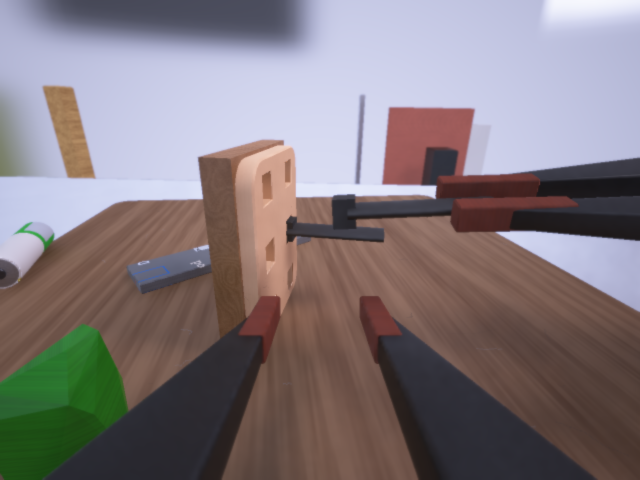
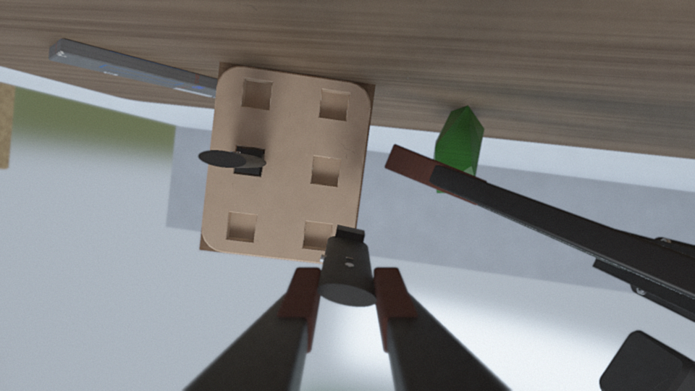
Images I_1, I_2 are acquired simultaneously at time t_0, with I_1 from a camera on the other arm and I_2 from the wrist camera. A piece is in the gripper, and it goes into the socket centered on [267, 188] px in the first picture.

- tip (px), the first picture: (333, 211)
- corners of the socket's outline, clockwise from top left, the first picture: (262, 176), (271, 170), (272, 199), (263, 207)
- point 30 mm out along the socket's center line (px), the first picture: (339, 192)
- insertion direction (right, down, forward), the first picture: [-0.99, -0.07, 0.14]
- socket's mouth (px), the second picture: (317, 236)
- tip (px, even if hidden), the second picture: (348, 240)
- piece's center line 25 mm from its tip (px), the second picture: (347, 259)
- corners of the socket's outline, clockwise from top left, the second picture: (305, 221), (332, 224), (329, 250), (302, 247)
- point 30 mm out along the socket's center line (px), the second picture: (317, 248)
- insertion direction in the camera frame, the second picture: [-0.06, -0.07, 1.00]
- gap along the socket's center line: 29 mm
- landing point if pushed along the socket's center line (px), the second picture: (343, 229)
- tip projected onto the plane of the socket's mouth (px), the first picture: (259, 207)

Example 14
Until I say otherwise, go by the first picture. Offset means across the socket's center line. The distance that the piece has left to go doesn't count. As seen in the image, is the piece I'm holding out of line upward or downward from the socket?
downward

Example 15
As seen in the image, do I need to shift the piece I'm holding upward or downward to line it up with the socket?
upward

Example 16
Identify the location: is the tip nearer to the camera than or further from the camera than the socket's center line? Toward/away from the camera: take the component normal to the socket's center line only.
nearer

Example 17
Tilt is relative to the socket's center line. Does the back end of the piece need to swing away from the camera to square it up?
No

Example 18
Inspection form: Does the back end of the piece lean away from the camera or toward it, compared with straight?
The back end leans 2° away from the camera.

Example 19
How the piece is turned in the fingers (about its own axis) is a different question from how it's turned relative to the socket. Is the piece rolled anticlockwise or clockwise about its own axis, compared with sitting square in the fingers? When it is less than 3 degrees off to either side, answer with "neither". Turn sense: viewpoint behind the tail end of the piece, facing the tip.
clockwise

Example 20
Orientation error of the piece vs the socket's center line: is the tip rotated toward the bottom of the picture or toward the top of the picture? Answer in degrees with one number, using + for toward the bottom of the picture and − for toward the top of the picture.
6

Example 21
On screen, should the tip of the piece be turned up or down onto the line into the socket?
up

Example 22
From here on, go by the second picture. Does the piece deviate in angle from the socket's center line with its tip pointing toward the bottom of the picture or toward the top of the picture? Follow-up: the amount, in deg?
5 degrees up

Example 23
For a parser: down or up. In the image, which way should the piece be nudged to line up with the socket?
down

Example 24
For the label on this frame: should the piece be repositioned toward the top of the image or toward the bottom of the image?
Bottom
